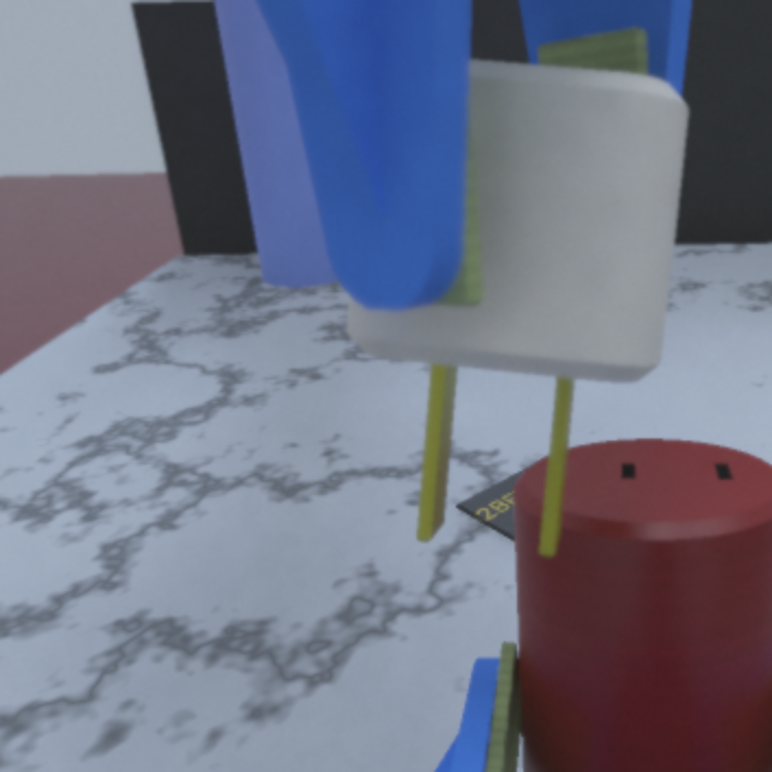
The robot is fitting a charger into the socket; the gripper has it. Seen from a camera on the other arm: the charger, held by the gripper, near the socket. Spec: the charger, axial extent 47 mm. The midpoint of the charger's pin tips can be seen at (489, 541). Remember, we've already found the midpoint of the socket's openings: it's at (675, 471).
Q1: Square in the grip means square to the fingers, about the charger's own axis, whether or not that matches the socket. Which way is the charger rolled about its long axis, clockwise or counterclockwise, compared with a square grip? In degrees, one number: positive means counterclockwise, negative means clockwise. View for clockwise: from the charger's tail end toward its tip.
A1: 31
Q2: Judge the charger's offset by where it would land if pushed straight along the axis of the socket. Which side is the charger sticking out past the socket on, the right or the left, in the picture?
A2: left
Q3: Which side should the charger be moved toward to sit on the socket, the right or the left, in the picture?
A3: right
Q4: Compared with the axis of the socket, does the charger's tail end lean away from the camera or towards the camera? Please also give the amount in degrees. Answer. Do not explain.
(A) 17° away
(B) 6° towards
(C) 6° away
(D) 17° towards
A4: C
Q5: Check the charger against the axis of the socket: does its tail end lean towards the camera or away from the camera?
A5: away
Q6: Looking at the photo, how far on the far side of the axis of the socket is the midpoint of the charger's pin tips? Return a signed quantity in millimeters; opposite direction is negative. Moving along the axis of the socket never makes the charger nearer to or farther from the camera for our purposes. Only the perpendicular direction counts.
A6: -25.8
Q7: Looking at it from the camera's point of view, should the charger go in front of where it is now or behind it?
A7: behind
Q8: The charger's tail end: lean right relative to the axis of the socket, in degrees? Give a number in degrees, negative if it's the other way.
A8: 7
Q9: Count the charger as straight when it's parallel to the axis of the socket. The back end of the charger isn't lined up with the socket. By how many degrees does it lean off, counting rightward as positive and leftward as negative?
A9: +7°
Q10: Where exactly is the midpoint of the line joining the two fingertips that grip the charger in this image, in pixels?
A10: (522, 284)
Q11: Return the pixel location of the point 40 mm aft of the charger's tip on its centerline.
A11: (525, 156)
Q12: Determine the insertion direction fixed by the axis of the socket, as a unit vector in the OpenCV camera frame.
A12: [0.02, 0.98, 0.19]
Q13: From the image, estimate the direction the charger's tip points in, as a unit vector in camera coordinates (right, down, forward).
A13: [-0.10, 0.99, 0.09]
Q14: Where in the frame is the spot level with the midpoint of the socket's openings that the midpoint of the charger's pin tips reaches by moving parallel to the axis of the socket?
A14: (490, 551)
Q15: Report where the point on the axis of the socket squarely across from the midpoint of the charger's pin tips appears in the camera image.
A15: (675, 462)
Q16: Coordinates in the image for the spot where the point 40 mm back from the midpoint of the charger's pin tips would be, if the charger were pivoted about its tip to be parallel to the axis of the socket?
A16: (473, 151)
